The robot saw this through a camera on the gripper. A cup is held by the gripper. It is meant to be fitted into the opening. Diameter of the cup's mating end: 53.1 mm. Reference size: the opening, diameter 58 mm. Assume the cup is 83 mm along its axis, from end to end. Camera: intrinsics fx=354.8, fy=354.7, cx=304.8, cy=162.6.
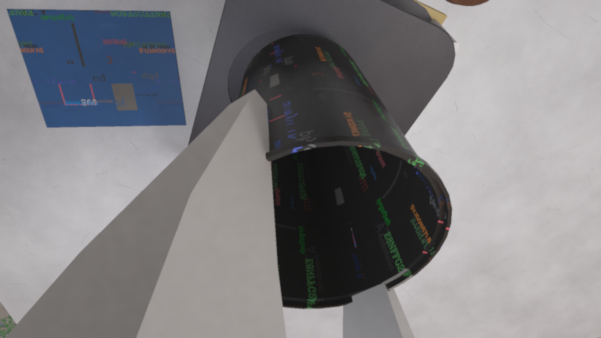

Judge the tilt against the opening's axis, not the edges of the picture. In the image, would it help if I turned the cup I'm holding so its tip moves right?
Yes
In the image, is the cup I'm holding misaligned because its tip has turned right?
No
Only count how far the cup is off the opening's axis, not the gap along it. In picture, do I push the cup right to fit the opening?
No
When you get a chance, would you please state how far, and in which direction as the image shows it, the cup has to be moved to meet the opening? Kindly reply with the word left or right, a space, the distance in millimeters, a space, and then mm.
left 5.3 mm
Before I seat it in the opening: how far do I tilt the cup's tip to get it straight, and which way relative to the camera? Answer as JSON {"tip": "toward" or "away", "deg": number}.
{"tip": "toward", "deg": 2}
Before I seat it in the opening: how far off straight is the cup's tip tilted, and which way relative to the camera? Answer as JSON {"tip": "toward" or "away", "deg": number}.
{"tip": "away", "deg": 2}
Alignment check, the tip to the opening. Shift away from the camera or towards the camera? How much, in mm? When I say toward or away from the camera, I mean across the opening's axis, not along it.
Away, 3.3 mm
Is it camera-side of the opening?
Yes.
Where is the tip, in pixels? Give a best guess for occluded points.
[302, 94]
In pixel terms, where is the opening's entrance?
[290, 90]
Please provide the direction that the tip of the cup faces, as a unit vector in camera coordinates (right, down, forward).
[-0.09, -0.62, 0.78]
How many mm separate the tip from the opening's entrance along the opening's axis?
9.3 mm
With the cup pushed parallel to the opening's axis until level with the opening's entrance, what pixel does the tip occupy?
[301, 84]
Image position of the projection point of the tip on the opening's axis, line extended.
[290, 101]
